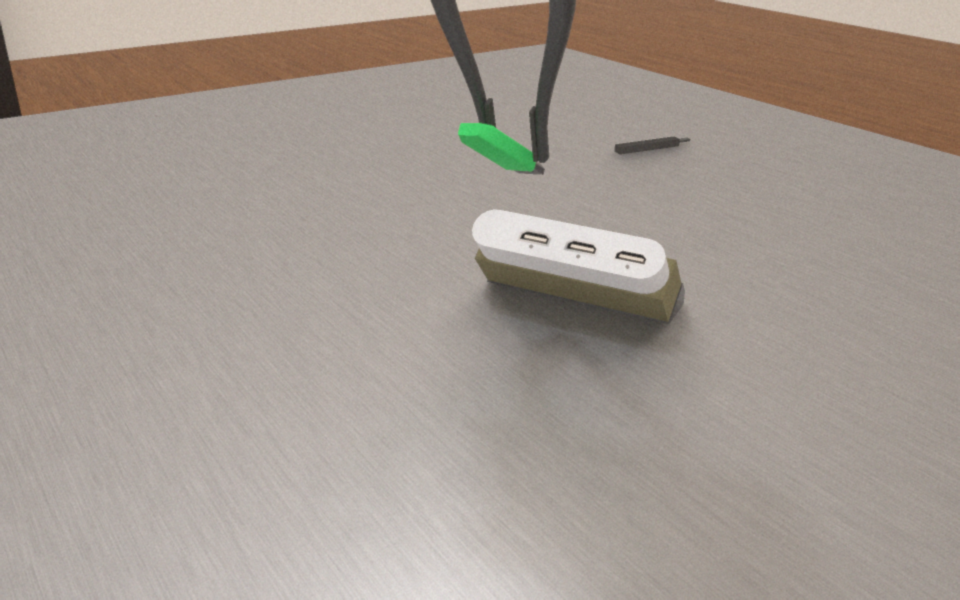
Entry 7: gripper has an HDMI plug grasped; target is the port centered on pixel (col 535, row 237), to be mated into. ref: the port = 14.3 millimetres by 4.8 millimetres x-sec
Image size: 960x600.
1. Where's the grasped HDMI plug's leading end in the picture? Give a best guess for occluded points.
(532, 169)

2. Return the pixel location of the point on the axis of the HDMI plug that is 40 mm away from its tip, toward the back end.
(481, 137)

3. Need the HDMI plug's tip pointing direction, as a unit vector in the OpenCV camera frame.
[0.58, 0.23, 0.78]

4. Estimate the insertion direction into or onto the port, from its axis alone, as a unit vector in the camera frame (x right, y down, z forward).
[0.29, 0.45, 0.85]

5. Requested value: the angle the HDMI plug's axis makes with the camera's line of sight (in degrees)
39°

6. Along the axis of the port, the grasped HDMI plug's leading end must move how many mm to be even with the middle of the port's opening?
31.9 mm

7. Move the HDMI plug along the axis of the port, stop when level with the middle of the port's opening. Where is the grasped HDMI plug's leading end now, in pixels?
(548, 207)

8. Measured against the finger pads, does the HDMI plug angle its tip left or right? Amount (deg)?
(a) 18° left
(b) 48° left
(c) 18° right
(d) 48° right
c

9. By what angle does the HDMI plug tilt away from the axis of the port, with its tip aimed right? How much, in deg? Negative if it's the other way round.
21

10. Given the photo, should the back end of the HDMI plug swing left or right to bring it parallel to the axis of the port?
right

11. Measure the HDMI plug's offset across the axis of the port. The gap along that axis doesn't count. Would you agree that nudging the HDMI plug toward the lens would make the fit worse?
No

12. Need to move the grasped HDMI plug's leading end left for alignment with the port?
yes

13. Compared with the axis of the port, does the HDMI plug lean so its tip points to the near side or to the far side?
far side
